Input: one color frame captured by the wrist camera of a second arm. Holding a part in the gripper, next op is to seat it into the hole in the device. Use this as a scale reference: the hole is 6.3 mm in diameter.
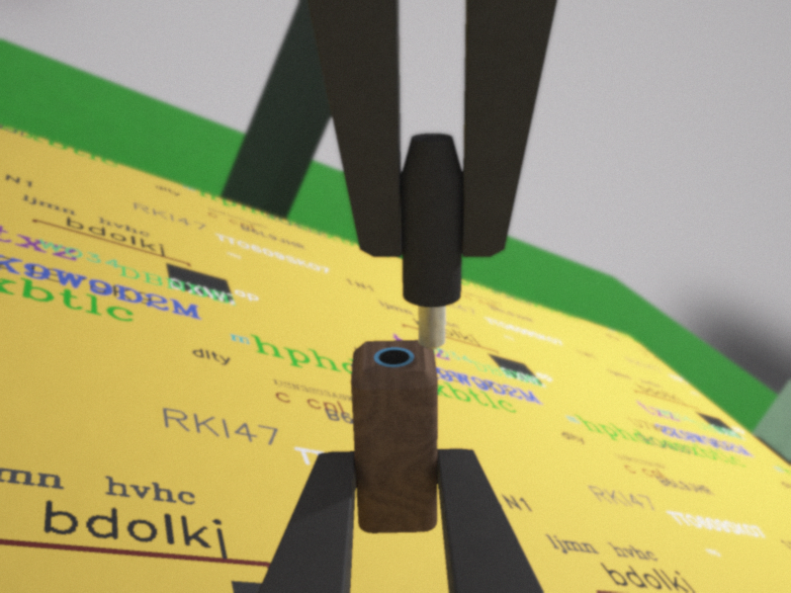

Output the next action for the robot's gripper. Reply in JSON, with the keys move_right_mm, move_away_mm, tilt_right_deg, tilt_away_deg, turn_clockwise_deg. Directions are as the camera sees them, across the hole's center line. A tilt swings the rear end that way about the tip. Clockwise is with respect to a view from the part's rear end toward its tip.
{"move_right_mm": -7.6, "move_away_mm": -1.8, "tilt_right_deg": 0, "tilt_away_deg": 0, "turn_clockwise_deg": 0}
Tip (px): [431, 344]
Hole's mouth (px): [394, 357]
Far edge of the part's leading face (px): [431, 340]
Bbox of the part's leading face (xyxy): [422, 340, 441, 349]
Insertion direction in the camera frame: [0.02, 0.91, 0.41]
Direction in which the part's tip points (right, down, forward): [0.02, 0.91, 0.41]
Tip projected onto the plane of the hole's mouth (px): [431, 352]
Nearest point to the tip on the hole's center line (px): [393, 349]
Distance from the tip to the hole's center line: 8 mm
